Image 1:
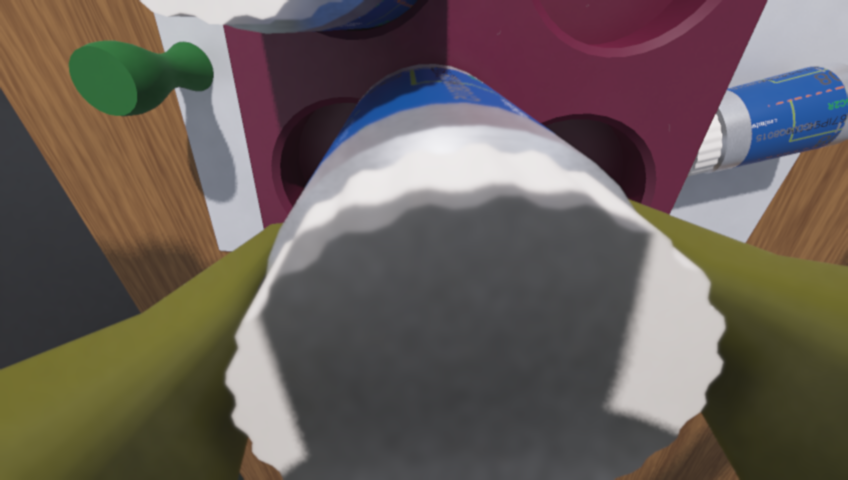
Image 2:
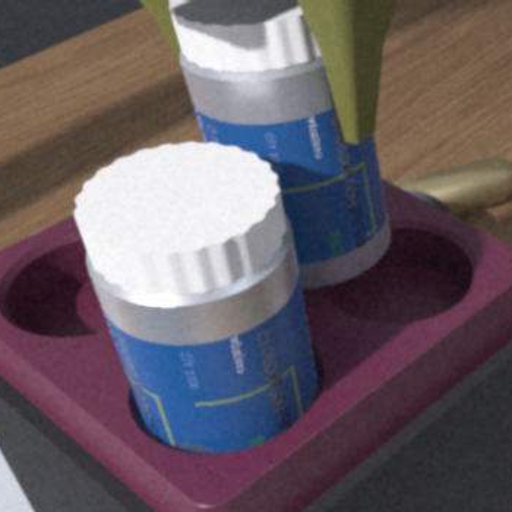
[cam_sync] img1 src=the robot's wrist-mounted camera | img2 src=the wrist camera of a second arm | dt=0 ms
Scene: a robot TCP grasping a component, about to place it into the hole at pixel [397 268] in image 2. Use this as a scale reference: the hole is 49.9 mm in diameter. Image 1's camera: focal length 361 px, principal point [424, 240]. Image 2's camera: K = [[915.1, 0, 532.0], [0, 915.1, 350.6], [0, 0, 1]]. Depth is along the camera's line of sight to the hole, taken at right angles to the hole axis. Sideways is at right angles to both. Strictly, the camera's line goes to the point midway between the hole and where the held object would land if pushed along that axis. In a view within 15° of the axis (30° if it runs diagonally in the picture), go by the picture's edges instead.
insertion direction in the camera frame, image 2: [-0.05, 0.72, 0.69]
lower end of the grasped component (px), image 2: [317, 248]
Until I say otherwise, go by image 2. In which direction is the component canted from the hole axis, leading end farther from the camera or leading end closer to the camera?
closer
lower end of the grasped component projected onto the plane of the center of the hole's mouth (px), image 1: [428, 150]
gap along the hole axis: 3.9 mm
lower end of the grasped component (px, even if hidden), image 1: [428, 154]
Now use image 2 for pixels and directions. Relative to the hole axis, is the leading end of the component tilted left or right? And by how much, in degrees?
4° right
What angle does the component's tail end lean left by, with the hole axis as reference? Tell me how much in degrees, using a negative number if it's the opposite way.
4
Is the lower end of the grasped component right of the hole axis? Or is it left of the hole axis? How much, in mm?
25.0 mm left
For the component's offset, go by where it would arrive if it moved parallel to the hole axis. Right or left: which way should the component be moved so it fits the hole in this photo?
right
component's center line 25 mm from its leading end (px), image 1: [434, 186]
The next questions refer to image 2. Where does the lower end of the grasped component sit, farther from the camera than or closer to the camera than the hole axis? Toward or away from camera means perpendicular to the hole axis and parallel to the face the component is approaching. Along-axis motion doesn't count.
farther
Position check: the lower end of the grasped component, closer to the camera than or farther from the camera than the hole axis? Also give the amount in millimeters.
9.4 mm farther
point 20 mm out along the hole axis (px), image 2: [393, 218]
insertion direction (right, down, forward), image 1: [0.05, -0.52, 0.86]
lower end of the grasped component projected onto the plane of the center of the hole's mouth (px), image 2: [318, 257]
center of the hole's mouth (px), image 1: [354, 185]
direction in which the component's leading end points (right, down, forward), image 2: [0.04, 0.75, 0.66]
